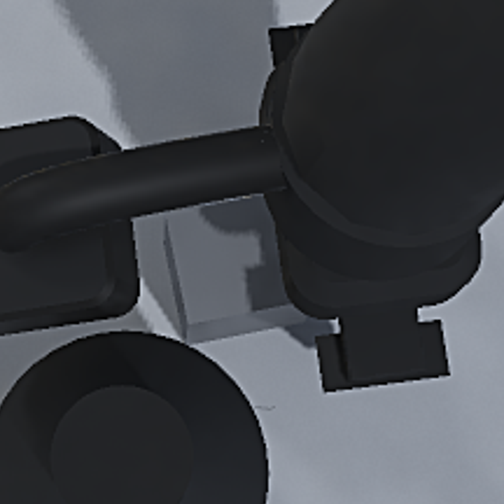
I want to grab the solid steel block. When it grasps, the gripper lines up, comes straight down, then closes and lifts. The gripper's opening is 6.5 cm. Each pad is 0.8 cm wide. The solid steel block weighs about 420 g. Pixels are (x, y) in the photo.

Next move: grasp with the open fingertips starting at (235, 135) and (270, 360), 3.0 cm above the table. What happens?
It's held firmly, and lifts cleanly.
